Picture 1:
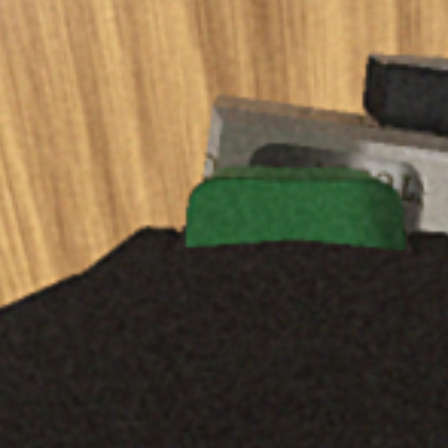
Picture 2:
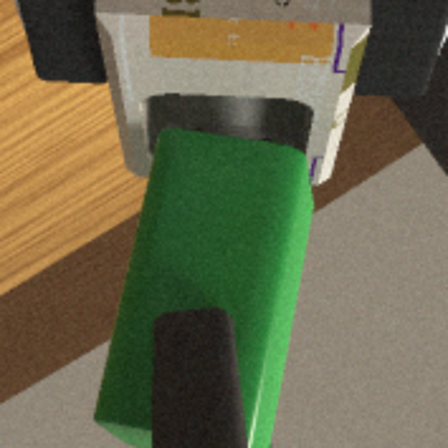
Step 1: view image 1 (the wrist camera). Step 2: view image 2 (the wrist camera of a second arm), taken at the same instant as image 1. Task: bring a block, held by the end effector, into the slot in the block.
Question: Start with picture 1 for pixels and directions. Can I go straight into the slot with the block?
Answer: No. Swing the block's rear end 9 degrees toward the bottom of the picture, pivoting on its leading end. Twist it 7 degrees clockwise, as seen from its rear end. Move the block 6.3 mm right and 1.1 mm toward the top of the picture. Then push it straight in.

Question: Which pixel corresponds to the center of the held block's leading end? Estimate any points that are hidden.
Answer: (288, 233)

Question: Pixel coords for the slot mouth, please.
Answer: (330, 222)

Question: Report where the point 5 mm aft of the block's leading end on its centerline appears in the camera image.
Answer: (289, 237)

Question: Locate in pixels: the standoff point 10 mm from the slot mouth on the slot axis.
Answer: (332, 239)

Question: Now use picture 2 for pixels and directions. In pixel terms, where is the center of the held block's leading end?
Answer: (239, 170)

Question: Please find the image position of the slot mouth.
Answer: (226, 136)

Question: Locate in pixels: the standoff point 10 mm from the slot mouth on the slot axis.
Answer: (223, 210)

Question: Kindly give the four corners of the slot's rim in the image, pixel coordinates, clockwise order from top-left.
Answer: (138, 91), (316, 99), (301, 174), (149, 167)

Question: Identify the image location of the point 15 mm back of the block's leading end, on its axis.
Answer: (217, 278)

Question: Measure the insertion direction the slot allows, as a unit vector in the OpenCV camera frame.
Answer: [0.01, -0.88, 0.48]

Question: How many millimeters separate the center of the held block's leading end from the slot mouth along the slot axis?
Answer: 2.5 mm

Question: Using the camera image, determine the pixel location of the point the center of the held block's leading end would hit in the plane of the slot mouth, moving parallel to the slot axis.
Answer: (240, 153)

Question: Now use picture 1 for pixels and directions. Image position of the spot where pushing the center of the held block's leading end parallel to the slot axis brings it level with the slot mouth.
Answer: (288, 229)
